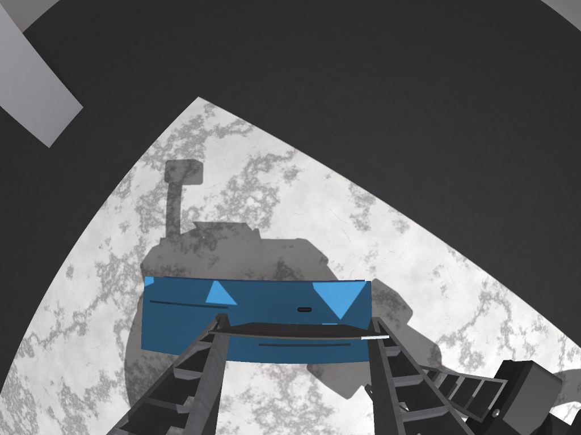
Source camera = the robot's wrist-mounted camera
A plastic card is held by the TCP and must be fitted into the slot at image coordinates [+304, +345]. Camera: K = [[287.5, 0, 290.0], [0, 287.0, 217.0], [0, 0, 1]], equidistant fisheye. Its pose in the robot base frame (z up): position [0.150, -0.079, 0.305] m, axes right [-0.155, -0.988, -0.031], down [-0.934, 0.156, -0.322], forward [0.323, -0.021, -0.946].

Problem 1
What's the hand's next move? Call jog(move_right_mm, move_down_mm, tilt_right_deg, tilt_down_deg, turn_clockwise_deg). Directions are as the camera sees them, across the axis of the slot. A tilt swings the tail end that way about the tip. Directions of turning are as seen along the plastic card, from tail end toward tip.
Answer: jog(3.2, 12.8, 0, 0, -1)

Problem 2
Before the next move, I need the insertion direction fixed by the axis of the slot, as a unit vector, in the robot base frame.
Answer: [0.00, 0.00, -1.00]

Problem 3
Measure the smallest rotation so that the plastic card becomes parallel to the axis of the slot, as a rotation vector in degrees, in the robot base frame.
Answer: [0, 0, 0]

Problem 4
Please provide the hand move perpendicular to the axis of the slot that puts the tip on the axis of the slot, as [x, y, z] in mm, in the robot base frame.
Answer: [-13.1, -1.1, 0.0]

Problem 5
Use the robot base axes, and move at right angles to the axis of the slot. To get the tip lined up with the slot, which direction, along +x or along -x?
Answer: -x
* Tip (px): (299, 324)
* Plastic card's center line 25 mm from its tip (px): (298, 327)
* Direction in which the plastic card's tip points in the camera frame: [0.03, 0.32, 0.95]

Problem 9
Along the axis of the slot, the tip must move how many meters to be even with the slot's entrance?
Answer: Hard to tell from nearly end-on: about 0.000 to 0.017 m. A side view would help.
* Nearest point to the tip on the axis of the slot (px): (304, 346)
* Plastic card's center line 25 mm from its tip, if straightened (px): (298, 327)
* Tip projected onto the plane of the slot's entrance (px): (299, 324)
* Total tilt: 0.0°
